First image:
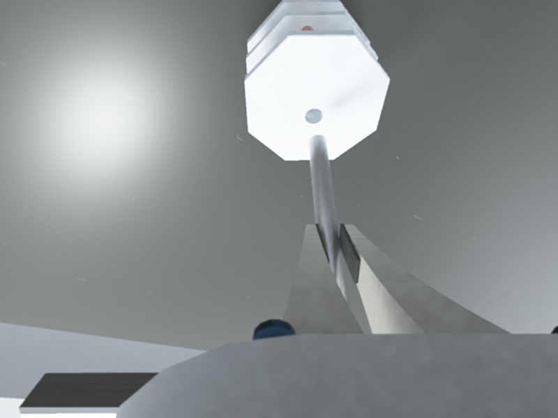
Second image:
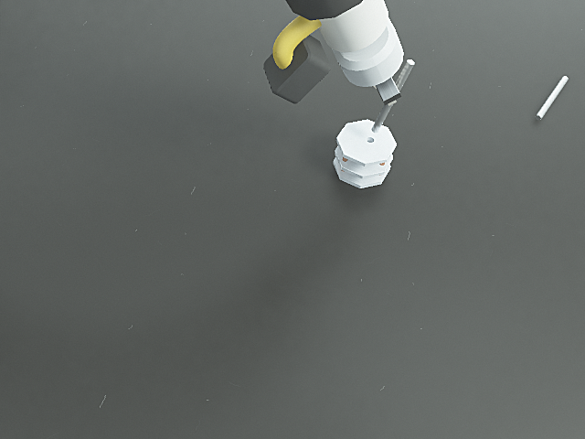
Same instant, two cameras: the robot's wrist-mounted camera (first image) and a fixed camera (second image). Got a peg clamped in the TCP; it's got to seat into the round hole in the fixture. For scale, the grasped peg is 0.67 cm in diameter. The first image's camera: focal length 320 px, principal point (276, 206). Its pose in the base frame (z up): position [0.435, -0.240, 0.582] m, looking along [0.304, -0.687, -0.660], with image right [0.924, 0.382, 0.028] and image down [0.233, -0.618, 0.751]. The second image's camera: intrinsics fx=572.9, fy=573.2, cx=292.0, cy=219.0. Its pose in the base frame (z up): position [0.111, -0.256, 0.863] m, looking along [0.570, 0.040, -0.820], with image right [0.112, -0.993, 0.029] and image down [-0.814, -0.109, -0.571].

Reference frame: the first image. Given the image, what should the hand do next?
Swing the peg's tail end 3° right and 15° towards the camera, pivoting on its tip. Shift the peg 2.5 mm towards the camera. Then guide it straight in.
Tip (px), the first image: (317, 139)
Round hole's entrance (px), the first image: (313, 116)
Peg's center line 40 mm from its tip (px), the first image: (328, 242)
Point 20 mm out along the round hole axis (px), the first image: (320, 149)
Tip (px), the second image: (374, 130)
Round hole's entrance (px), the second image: (370, 140)
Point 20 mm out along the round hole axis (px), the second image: (373, 124)
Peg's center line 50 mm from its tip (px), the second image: (397, 87)
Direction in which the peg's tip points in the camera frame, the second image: [-0.28, 0.61, 0.74]
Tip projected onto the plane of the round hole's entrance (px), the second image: (372, 139)
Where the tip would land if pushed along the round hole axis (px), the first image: (313, 121)

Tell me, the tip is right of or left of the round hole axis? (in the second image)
Right

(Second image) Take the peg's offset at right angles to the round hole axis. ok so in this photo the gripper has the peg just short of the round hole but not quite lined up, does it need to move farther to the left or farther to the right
farther to the left

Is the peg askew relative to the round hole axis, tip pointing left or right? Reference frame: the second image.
Left

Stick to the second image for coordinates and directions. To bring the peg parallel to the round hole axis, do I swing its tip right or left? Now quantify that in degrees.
Right, 13°
